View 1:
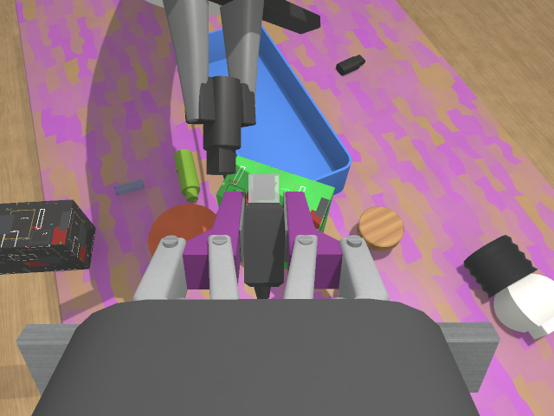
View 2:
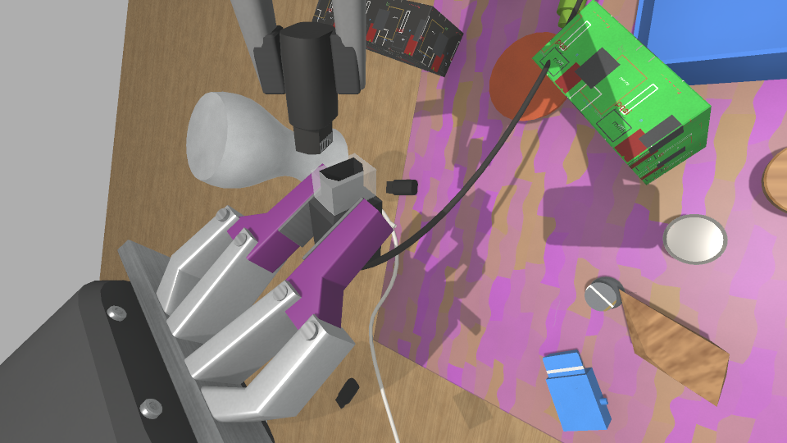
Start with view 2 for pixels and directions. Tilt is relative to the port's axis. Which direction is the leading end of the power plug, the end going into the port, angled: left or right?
left
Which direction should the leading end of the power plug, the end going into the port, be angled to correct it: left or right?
right
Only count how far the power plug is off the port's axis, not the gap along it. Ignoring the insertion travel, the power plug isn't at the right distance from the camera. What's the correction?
Bring it closer to the camera.
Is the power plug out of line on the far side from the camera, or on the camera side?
On the far side from the camera, 14 mm.
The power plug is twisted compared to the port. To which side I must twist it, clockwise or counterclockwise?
Clockwise
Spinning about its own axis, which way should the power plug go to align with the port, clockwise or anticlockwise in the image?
It should go clockwise.
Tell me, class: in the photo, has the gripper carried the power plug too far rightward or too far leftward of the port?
It has carried it too far leftward.
